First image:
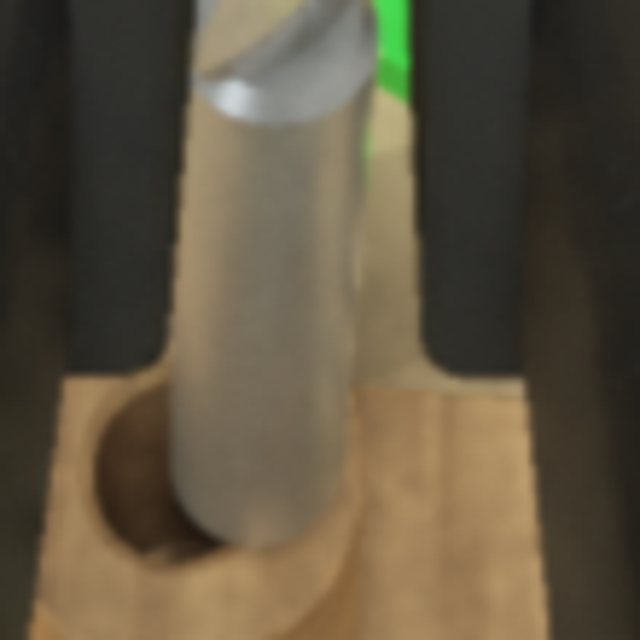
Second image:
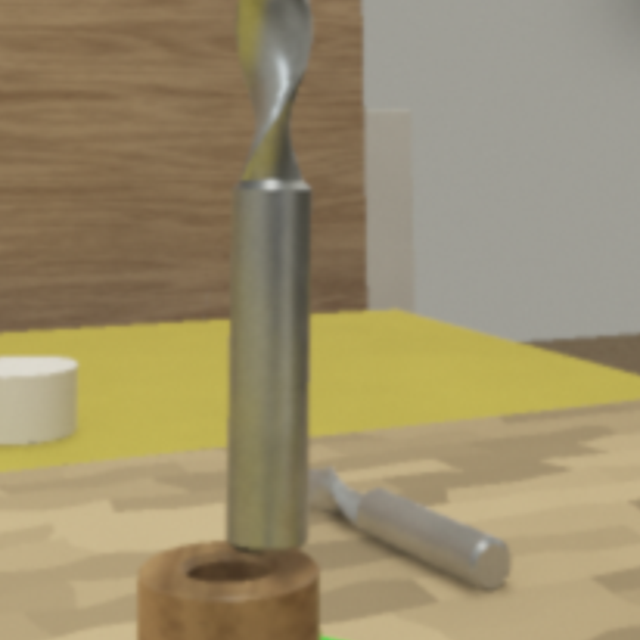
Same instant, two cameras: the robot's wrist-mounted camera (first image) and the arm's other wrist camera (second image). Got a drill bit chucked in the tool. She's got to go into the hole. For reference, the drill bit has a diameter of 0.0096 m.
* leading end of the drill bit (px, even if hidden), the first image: (256, 462)
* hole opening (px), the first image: (179, 462)
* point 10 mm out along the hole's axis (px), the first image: (175, 380)
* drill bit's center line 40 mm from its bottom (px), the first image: (277, 36)
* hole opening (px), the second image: (228, 566)
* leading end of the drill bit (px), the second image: (266, 547)
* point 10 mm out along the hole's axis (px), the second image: (228, 476)
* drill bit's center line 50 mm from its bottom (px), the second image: (272, 111)
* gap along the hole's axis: 2.4 mm
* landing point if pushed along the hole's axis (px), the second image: (266, 568)
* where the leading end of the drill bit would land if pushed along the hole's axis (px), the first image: (256, 481)
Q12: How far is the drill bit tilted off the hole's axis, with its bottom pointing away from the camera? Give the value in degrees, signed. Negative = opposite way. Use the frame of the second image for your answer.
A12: -3
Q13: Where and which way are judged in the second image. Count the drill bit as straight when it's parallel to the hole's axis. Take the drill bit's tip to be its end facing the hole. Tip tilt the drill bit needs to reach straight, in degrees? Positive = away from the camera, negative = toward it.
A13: +3°
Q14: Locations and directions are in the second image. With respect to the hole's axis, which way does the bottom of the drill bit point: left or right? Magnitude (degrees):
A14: left, 1 deg
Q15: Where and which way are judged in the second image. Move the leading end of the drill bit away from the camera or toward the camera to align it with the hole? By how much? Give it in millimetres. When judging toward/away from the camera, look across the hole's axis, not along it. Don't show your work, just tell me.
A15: away, 1.1 mm
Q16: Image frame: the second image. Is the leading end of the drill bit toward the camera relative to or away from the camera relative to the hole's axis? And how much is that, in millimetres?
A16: toward, 1.1 mm
